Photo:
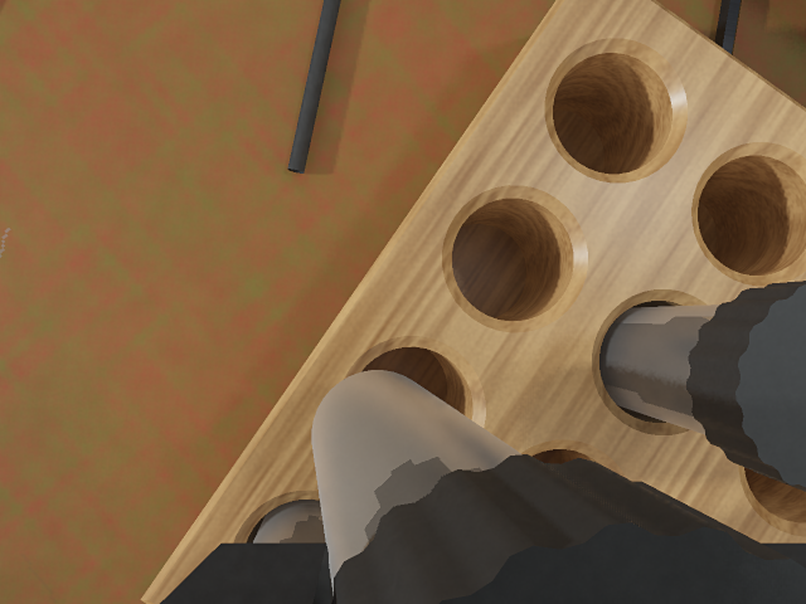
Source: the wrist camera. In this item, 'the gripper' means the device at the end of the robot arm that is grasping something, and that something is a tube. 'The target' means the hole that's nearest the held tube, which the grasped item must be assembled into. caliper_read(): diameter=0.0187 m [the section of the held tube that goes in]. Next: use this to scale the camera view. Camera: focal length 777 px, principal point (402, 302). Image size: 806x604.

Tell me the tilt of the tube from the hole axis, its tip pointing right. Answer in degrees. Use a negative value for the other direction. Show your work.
Tip at (375, 433)
50 mm back along its center line: (441, 538)
If it were straight, that would be at (391, 525)
The difference has a component of 50.3 px right
At about 12.26 px/mm, that's 50.3 / 12.26 = 4.1 mm
Its back end leans asin(4.1 / 50) = 5° that way, so its tip points left
Final answer: -5
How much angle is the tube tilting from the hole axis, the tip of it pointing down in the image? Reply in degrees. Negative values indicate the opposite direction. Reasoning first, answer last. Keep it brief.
Tip at (375, 433)
50 mm back along its center line: (441, 538)
If it were straight, that would be at (391, 525)
The difference has a component of 14.7 px down in the image
At about 12.35 px/mm, that's 14.7 / 12.35 = 1.2 mm
Its back end leans asin(1.2 / 50) = 1° that way, so its tip points up in the image
Final answer: -1
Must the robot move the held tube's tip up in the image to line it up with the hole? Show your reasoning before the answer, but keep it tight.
Tip at (375, 433), hole at (411, 410)
Gap along the axis ≈ 14.1 mm
Pushed straight in, it lands at (373, 420)
Its miss has a component of 9.7 px down in the image
Scale that way ≈ 6.12 px/mm
Offset = 9.7 / 6.12 = 1.6 mm
Final answer: Yes
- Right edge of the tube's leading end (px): (432, 432)
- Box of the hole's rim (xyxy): [348, 347, 474, 474]
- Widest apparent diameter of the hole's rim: 127 px
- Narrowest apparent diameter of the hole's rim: 125 px
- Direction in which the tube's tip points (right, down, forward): [-0.14, 0.00, 0.99]
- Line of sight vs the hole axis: 8°
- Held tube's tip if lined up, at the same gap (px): (418, 422)
